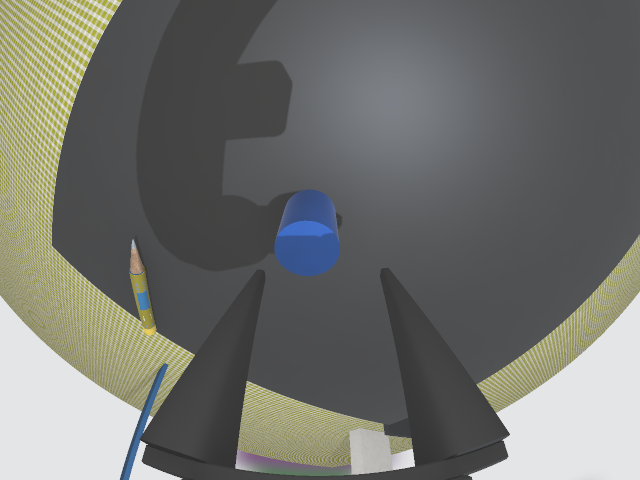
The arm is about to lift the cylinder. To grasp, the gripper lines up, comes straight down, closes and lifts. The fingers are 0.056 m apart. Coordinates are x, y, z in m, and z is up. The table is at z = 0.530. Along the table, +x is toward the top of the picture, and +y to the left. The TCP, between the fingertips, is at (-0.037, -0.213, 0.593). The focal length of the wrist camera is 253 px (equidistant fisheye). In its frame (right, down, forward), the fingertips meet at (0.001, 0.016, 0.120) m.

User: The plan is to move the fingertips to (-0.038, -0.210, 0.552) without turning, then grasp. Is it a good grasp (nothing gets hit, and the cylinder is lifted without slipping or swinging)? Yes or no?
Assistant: Yes

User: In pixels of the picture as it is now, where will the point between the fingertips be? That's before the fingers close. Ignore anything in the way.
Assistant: (317, 233)

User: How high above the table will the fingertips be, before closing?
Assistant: 0.022 m

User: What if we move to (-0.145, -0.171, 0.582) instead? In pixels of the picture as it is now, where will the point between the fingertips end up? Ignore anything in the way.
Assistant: (270, 368)

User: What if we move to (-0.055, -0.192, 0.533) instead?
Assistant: (293, 241)

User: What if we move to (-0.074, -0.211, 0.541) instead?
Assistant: (319, 270)

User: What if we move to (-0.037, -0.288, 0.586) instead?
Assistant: (457, 262)

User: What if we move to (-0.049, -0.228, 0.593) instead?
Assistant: (353, 291)

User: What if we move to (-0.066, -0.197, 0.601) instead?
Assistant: (292, 326)

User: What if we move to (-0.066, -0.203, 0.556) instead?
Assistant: (306, 273)
